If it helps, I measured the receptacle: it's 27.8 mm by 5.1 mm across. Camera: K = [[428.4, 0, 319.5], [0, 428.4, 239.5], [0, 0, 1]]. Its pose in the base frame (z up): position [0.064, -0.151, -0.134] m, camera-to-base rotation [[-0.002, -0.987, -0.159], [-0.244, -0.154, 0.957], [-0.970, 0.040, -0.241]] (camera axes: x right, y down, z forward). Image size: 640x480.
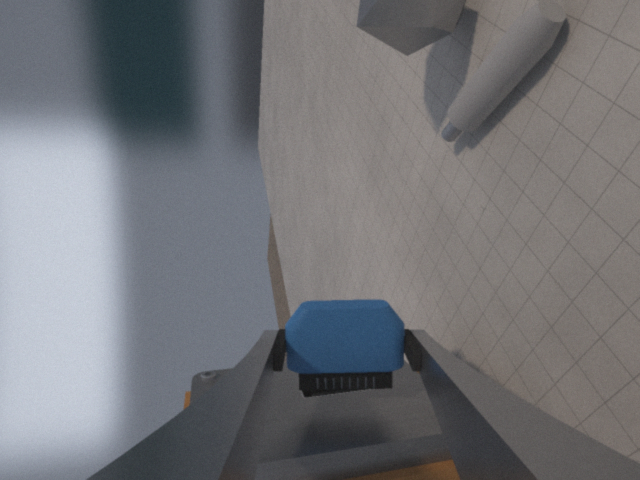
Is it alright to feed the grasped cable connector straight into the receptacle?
No. Swing the grasped cable connector's back end 3° away from the viewer, pivoting on its leading end. Roll it 14° anticlockwise, as seen from its back end. Move the grasped cable connector 11 mm away from the viewer. Then push it straight in.
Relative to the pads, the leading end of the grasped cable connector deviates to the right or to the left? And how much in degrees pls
Right, 1°
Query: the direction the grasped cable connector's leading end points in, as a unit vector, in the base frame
[-1.00, 0.04, -0.03]
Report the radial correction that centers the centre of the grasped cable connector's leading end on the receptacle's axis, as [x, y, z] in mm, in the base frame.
[0.0, 10.3, -3.1]
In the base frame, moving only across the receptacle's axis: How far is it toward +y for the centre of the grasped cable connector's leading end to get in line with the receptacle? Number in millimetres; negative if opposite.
10
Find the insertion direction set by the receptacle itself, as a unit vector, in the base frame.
[-1.00, 0.00, 0.00]
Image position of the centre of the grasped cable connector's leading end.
(345, 385)
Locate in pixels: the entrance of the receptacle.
(344, 388)
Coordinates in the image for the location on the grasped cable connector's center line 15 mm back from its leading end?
(344, 338)
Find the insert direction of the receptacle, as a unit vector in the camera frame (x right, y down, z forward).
[0.00, 0.99, 0.16]
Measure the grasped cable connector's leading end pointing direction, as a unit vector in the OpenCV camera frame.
[0.02, 0.98, 0.20]
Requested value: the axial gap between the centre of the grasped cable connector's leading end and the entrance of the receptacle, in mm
7 mm
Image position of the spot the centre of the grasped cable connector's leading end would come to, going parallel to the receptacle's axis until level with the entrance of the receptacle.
(345, 406)
